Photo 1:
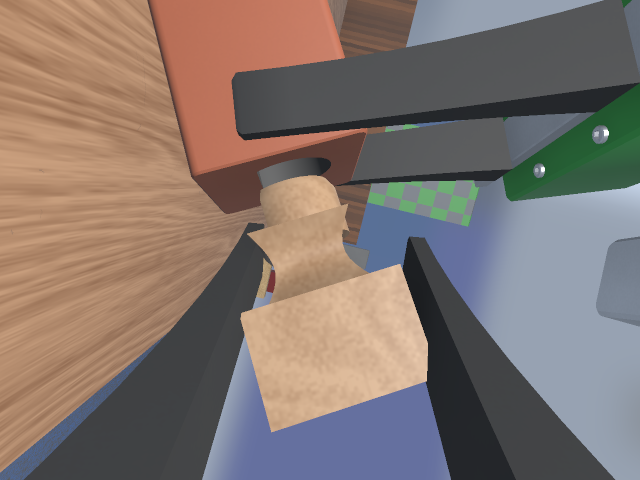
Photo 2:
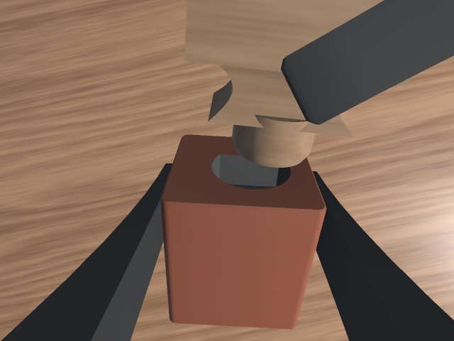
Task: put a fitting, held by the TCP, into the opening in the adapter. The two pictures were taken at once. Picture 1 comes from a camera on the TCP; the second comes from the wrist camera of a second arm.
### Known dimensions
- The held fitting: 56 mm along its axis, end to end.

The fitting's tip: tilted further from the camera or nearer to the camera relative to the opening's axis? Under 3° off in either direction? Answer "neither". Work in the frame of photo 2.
neither
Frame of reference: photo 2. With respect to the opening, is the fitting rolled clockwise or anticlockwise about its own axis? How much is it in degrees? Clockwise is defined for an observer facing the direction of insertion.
Clockwise, 0.1°
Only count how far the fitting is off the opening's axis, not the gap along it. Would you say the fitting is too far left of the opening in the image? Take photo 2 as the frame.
No
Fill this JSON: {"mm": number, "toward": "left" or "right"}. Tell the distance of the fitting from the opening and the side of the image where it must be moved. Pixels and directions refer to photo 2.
{"mm": 5.7, "toward": "left"}
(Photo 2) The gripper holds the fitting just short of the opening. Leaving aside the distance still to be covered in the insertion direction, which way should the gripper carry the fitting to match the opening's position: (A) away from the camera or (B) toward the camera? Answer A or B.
B
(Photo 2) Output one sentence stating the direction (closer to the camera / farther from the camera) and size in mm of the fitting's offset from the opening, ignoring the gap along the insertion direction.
The fitting is 2.1 mm farther from the camera.
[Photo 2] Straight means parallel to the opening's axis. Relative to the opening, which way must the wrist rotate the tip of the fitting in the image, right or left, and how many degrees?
Right, 3.2 degrees
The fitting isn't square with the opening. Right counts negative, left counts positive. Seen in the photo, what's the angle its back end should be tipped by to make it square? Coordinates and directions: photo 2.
3.2°
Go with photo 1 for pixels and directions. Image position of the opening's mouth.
[287, 176]
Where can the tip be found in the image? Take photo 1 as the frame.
[287, 193]
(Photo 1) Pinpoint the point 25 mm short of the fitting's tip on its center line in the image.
[312, 276]
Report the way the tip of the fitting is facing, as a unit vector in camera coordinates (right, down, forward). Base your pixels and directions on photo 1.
[-0.30, -0.94, 0.19]
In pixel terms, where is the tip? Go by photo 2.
[269, 148]
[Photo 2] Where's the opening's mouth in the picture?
[251, 166]
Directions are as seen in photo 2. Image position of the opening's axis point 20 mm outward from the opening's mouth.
[256, 113]
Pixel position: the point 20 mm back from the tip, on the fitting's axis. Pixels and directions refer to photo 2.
[280, 92]
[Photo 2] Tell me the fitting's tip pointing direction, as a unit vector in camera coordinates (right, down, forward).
[-0.10, 0.84, 0.54]
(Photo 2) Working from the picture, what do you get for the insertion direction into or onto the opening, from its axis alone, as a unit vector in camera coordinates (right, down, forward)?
[-0.05, 0.85, 0.52]
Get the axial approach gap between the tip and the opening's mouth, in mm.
6.9 mm
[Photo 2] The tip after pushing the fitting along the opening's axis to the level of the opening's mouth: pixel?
[267, 165]
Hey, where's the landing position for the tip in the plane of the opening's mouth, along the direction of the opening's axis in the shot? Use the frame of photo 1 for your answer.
[281, 171]
